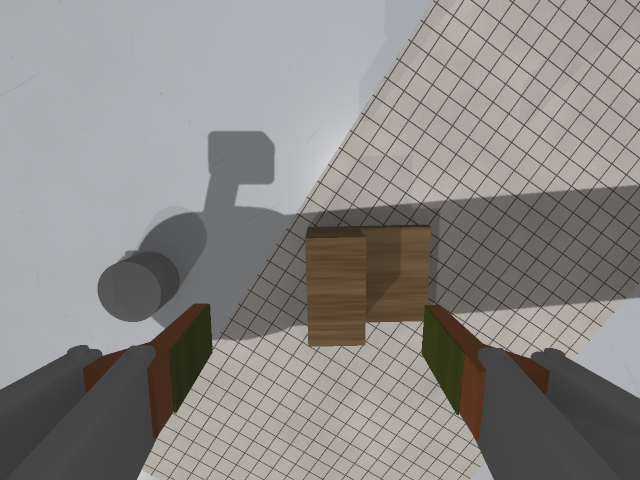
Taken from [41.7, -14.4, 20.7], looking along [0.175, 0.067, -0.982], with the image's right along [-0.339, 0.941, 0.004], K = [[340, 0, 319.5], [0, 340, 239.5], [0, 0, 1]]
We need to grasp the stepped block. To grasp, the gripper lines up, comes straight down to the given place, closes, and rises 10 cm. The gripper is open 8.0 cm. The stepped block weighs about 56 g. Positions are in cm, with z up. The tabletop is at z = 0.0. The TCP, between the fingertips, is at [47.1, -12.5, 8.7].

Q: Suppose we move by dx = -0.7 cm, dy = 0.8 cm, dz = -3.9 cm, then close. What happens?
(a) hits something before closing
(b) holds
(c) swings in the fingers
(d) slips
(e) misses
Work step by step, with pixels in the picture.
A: Open fingertips: [255, 284] and [419, 285]
Their height above the table: 4.7 cm
Way in: clear.
Between the pads: nothing. They close 0.9 cm short of it.
Answer: e

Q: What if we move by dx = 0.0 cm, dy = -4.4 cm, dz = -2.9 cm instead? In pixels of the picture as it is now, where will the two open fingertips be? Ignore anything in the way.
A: [138, 269] and [314, 270]

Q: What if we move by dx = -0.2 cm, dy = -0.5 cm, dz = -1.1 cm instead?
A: [210, 308] and [405, 309]

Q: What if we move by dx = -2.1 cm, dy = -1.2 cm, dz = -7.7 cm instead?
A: [241, 232] and [378, 233]

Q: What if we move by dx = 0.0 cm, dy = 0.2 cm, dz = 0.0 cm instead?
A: [217, 330] and [428, 331]

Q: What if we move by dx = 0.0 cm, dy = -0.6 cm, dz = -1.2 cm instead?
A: [205, 310] and [399, 311]

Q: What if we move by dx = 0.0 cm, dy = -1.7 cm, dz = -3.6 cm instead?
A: [199, 283] and [367, 284]

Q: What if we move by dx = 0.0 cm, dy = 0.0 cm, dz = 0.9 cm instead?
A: [203, 340] and [430, 341]
